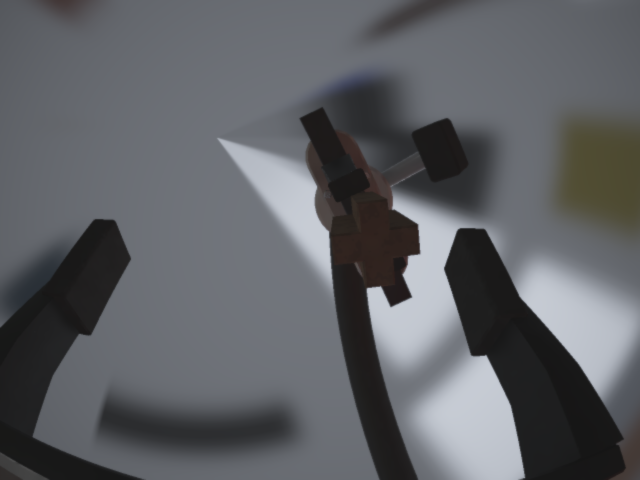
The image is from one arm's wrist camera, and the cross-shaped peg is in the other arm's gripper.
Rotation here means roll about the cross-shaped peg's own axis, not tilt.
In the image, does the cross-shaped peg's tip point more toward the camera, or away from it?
toward
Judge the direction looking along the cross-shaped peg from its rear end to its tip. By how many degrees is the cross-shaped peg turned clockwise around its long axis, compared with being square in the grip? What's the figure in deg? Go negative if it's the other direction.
-19
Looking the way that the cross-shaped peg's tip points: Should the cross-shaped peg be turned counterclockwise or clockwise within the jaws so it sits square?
clockwise
